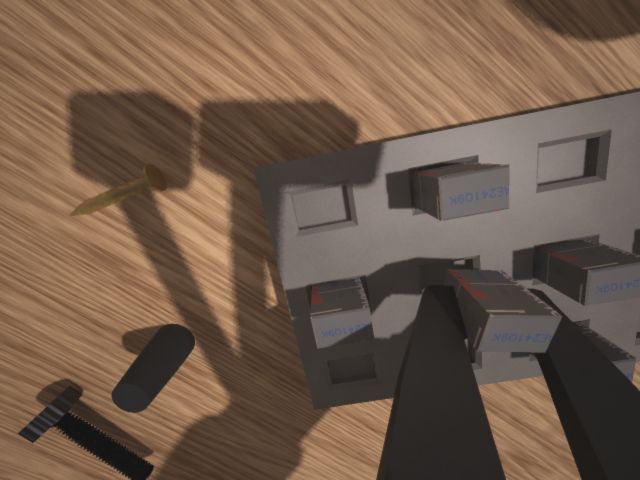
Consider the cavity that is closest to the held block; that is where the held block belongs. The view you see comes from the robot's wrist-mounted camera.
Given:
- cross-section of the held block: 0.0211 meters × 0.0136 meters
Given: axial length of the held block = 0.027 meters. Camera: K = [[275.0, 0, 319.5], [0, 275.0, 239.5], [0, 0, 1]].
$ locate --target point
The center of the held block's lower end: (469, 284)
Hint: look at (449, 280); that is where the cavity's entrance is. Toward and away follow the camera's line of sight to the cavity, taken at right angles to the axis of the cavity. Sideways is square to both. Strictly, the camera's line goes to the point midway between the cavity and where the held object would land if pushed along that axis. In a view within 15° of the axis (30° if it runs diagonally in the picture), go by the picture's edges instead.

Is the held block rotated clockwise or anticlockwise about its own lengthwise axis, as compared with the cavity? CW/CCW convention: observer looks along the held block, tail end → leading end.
Clockwise

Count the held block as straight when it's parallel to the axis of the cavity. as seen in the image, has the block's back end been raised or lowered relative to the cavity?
it's been lowered.

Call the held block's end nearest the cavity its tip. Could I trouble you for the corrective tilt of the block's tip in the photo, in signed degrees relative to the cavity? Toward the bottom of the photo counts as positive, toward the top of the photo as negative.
+3.3°

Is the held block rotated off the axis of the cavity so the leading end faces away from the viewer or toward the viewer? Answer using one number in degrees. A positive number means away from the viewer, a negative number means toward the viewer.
-5.1

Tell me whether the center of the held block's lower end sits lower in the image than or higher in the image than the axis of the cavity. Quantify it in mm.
Higher, 4 mm

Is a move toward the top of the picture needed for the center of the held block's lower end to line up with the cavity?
No
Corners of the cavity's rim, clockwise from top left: (422, 269), (475, 259), (476, 290), (424, 299)
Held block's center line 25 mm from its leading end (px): (514, 330)
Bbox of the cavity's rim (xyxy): [422, 259, 476, 299]
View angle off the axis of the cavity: 35.1 degrees
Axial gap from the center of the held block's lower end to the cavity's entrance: 11 mm
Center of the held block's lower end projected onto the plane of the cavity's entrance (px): (455, 272)
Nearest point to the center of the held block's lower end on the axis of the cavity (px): (462, 292)
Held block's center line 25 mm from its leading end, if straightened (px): (514, 322)
